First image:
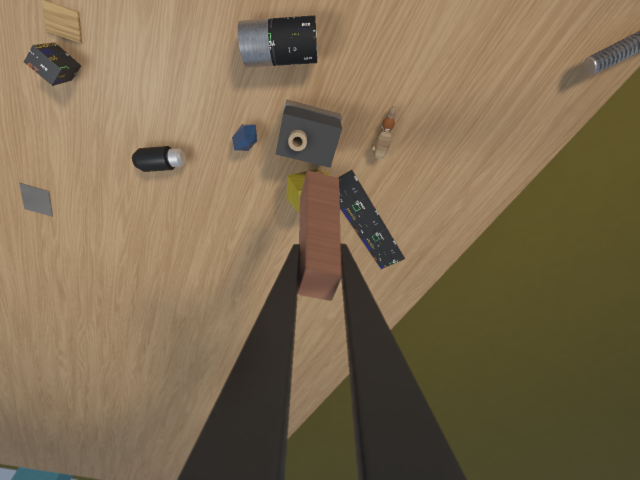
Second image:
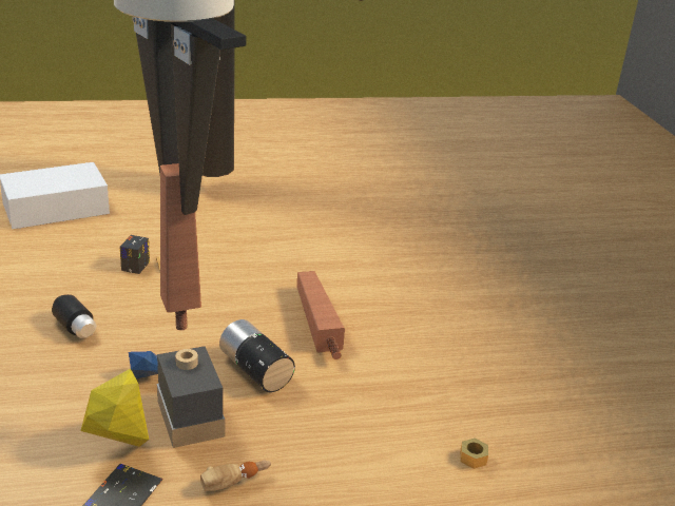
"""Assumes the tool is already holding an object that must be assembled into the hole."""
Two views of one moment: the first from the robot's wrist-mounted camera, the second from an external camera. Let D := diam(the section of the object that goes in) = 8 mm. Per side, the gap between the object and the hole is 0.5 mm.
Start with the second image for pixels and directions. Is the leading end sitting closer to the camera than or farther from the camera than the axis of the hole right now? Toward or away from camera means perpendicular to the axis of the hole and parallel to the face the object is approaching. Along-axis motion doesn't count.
closer
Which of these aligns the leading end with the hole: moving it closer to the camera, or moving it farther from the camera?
farther
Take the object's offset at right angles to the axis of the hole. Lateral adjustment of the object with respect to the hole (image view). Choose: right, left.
Right
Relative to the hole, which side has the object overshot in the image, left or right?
Left
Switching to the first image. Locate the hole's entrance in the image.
(297, 141)
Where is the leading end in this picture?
(318, 175)
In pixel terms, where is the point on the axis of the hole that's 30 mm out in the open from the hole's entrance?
(295, 154)
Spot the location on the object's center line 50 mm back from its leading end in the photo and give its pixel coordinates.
(319, 208)
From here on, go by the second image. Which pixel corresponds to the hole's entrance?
(186, 355)
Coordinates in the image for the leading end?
(181, 327)
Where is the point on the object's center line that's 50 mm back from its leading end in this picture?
(179, 265)
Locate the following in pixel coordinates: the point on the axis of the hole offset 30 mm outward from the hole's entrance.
(185, 321)
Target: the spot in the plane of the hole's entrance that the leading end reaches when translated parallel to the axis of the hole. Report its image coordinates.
(183, 374)
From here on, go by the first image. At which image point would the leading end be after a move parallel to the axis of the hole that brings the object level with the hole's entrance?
(318, 156)
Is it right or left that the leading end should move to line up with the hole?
left
